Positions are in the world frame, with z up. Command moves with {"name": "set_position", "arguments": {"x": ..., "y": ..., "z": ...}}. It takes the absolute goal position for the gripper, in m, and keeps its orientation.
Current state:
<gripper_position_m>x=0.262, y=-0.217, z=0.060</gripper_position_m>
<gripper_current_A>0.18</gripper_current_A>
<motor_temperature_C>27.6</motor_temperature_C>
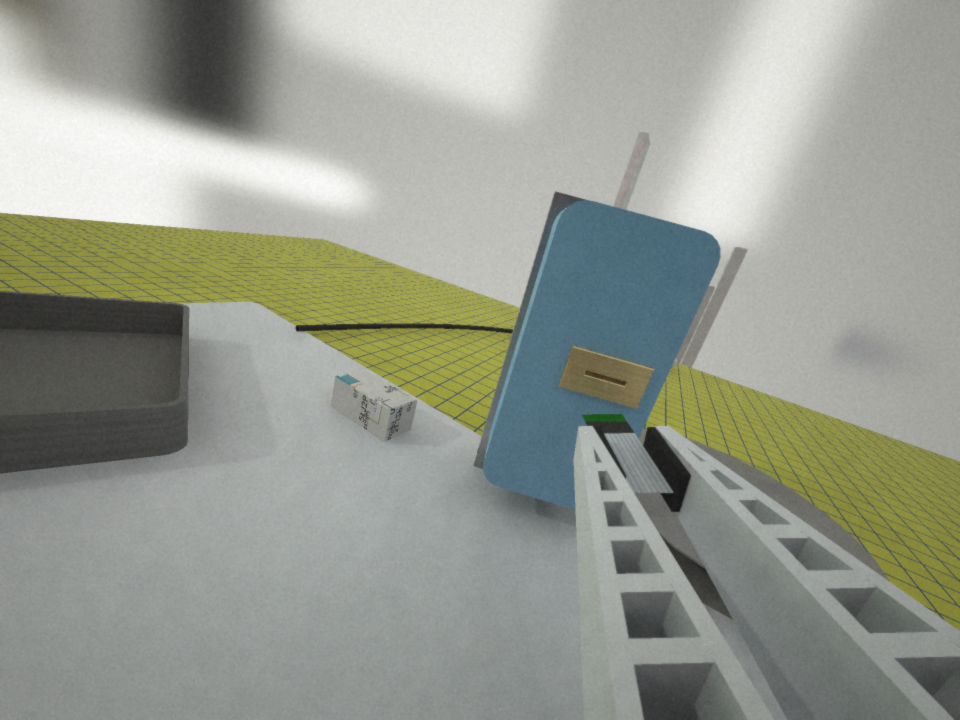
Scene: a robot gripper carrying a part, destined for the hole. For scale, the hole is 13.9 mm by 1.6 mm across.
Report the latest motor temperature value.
27.6 C
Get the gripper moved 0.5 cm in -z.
{"name": "set_position", "arguments": {"x": 0.262, "y": -0.217, "z": 0.055}}
